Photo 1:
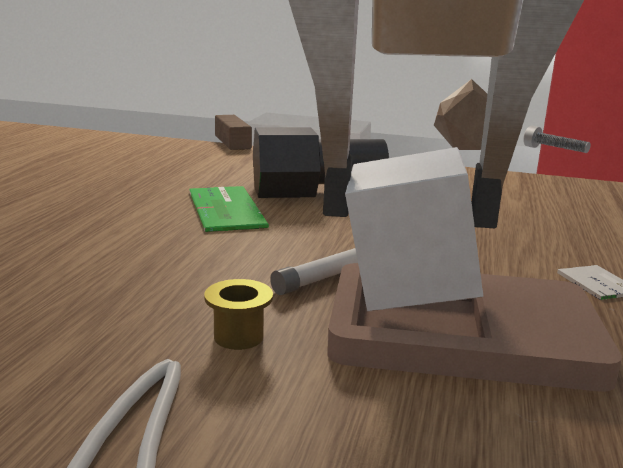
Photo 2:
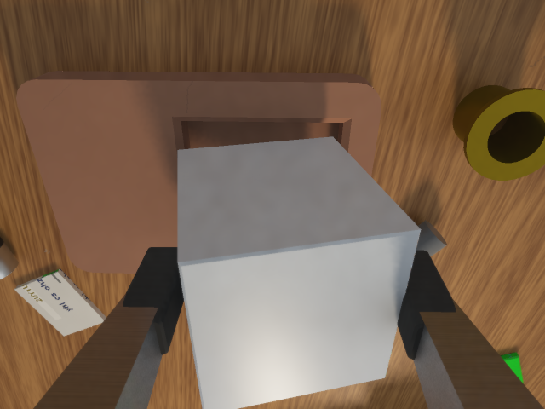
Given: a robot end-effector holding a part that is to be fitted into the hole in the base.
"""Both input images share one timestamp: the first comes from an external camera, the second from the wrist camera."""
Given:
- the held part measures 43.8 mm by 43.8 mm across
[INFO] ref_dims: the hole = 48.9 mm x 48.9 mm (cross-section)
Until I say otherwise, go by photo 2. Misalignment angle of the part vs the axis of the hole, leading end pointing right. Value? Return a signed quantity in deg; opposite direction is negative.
-14
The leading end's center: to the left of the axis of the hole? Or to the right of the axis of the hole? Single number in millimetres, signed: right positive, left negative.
-0.5
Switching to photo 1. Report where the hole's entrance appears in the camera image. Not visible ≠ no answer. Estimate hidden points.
(419, 301)
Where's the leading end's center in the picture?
(422, 281)
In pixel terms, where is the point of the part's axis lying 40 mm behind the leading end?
(408, 188)
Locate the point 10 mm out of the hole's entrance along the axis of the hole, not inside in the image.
(421, 278)
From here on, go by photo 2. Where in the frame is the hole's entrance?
(262, 195)
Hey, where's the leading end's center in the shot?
(259, 208)
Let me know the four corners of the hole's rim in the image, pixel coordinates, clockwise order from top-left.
(179, 123), (344, 125), (330, 256), (195, 253)
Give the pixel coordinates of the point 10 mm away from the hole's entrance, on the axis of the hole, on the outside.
(260, 212)
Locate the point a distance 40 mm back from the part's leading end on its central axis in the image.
(292, 303)
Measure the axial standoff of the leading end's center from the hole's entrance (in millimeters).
9.0 mm
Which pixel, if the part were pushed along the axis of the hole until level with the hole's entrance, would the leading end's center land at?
(260, 194)
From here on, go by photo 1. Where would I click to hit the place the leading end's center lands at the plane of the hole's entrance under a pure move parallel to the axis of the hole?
(420, 301)
